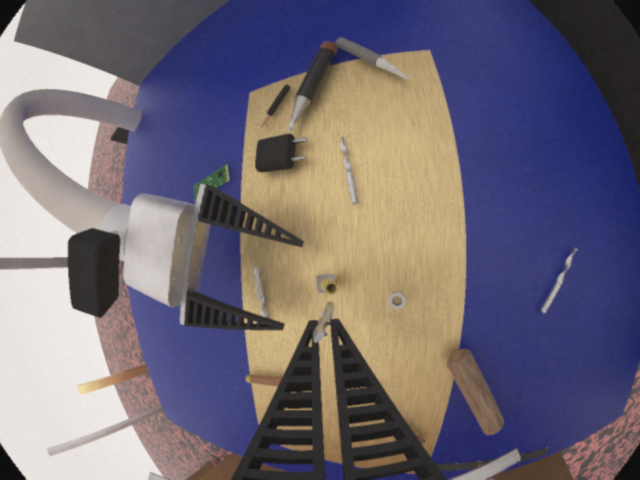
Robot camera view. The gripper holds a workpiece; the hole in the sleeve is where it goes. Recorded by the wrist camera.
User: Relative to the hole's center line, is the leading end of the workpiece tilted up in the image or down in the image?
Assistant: Up
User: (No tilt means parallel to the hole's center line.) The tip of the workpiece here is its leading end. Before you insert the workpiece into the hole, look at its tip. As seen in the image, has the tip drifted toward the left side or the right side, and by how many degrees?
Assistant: The right side, 14 degrees
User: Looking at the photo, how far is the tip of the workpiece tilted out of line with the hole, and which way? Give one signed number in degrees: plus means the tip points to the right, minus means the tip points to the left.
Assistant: 14°
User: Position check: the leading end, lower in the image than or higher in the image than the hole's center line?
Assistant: Lower
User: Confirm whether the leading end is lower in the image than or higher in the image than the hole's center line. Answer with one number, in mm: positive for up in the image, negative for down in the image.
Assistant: -11.6
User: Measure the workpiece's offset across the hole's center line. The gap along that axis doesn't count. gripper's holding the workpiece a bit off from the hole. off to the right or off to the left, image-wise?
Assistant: to the left
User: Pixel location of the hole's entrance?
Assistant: (331, 288)
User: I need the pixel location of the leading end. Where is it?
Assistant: (330, 305)
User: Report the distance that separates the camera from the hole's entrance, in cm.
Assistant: 18.2 cm
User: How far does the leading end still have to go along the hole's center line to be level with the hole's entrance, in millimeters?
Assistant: Hard to tell when looking along the axis: roughly 0 to 18 mm. A look from the side would settle it.
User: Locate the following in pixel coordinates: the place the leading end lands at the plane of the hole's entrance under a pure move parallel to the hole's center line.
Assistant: (328, 302)
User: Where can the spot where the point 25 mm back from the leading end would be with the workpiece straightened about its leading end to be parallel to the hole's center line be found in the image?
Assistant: (337, 313)
